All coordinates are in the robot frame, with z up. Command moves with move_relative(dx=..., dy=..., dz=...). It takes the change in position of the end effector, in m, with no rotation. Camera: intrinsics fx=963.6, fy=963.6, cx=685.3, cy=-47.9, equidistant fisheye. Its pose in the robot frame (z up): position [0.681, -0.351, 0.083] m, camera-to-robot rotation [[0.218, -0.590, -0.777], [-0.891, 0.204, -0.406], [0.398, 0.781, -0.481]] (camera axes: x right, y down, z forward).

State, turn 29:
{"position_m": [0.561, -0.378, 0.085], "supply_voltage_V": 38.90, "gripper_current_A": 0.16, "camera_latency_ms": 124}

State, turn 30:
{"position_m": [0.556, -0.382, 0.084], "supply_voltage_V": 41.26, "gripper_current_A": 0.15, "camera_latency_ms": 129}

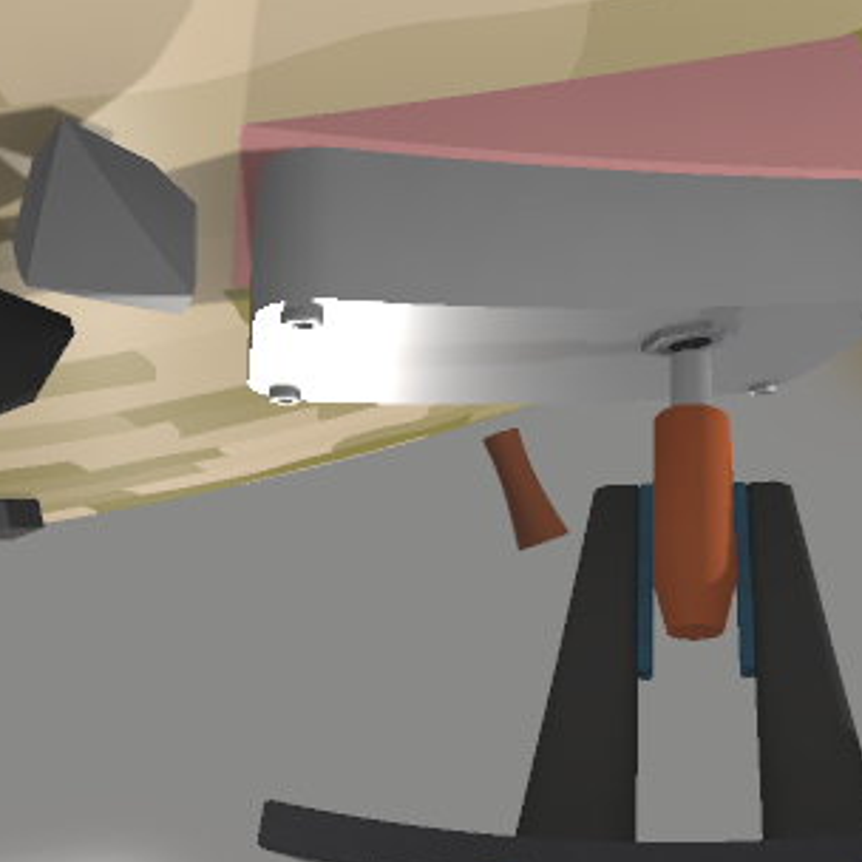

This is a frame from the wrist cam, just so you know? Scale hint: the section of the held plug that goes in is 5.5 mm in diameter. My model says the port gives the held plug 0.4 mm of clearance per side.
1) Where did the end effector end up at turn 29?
[0.561, -0.378, 0.085]
